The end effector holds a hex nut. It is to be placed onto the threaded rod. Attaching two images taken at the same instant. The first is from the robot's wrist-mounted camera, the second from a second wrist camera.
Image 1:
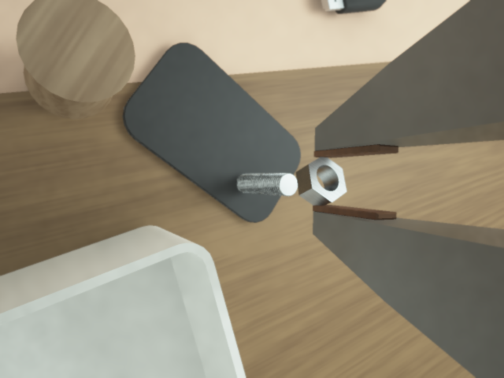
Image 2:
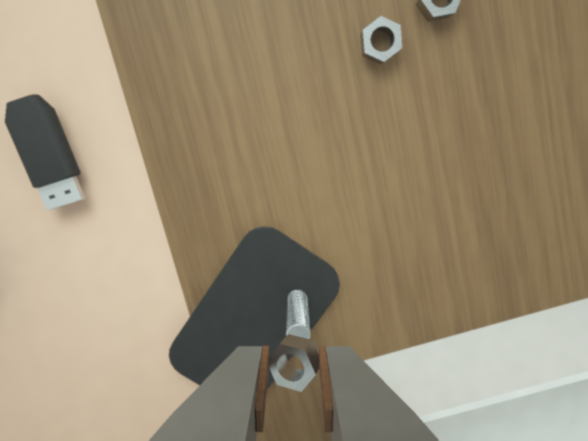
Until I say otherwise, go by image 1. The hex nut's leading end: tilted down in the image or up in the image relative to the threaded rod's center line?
down
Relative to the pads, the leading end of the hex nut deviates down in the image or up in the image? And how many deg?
down, 20.7°
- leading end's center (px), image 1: (313, 185)
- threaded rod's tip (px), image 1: (288, 184)
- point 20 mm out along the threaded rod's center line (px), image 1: (328, 186)
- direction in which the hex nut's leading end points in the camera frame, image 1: [-0.48, 0.32, 0.82]
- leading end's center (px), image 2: (298, 356)
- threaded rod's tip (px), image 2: (298, 335)
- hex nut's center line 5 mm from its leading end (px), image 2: (292, 364)
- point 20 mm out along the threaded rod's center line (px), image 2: (299, 369)
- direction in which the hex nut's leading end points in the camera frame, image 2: [0.35, -0.18, 0.92]
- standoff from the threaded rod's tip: 1.31 cm
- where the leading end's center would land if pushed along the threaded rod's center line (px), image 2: (298, 335)
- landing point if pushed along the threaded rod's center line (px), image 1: (288, 184)
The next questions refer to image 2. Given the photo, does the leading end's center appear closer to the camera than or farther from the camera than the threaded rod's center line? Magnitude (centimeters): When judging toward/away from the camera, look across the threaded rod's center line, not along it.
0.00 cm
